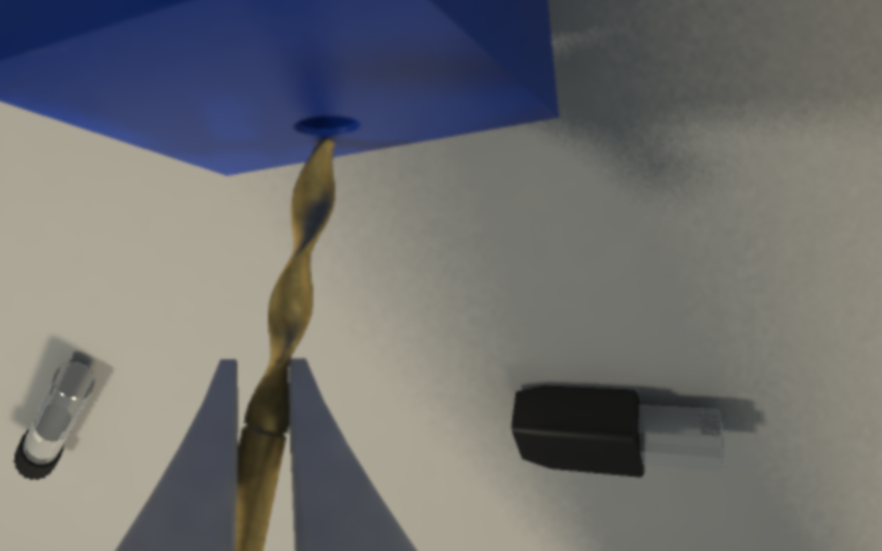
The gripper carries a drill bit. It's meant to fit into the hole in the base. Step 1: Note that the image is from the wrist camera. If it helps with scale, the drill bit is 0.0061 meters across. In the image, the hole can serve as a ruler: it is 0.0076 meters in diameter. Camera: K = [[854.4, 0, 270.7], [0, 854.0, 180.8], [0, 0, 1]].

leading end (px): (324, 144)
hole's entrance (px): (326, 126)
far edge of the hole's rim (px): (327, 134)
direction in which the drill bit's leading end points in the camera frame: [0.21, -0.96, 0.19]
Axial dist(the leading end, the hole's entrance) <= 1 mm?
yes
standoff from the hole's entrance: 0.05 cm
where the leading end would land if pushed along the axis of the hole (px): (324, 141)
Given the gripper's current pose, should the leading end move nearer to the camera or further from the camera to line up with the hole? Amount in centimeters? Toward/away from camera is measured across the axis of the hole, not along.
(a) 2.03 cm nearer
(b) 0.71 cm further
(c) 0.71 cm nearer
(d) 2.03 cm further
c
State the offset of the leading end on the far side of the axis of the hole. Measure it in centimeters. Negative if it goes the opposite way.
0.71
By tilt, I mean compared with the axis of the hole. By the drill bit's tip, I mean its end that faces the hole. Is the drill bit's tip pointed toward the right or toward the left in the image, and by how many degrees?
Toward the right, 13.0°
